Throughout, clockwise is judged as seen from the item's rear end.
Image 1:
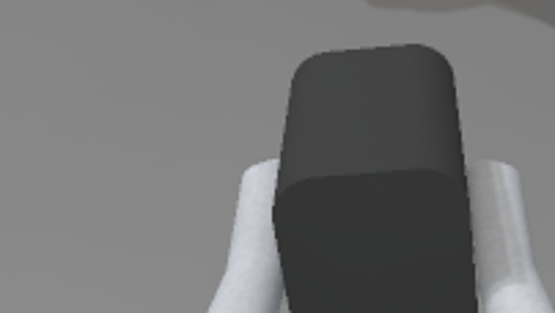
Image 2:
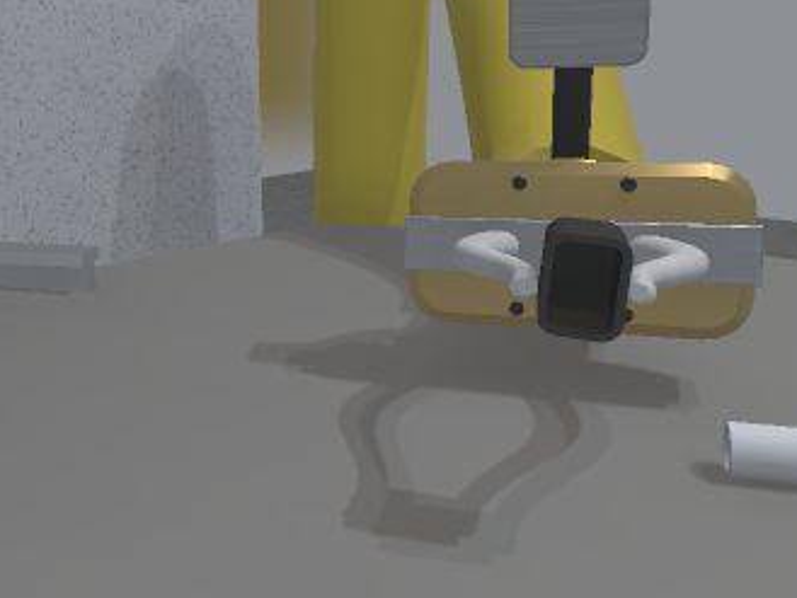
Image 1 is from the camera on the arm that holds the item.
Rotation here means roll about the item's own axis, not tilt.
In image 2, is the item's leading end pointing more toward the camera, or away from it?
toward
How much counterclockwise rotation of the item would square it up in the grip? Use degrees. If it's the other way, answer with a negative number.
-6
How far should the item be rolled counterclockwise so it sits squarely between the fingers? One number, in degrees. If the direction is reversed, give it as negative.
-6
